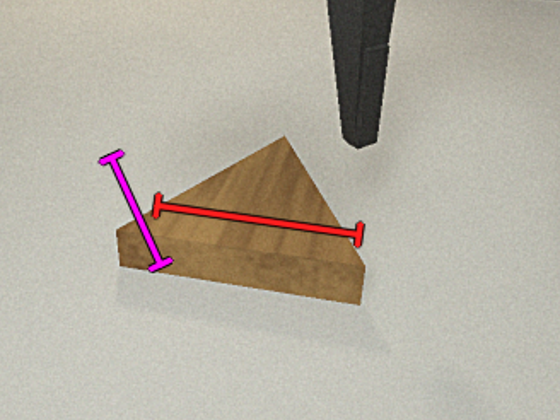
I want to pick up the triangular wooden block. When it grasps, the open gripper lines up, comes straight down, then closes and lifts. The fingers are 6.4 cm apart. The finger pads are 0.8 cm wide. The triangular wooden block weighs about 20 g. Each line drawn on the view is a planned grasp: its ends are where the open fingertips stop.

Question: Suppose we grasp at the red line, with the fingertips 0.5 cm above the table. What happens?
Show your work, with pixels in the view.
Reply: Open fingertips: [157, 205] and [359, 234]
Way in: clear.
The fingers overlap it by 0.7 cm from their tips.
Width at the pads: 4.7 cm
Once gripped, the pads press on it about 25° from head-on.
Weight: about 20 g
Center of mass: [254, 217], 0.0 cm horizontally from the middle of where it's gripped
The pads can hold that.
Answer: It's held firmly, and lifts cleanly.
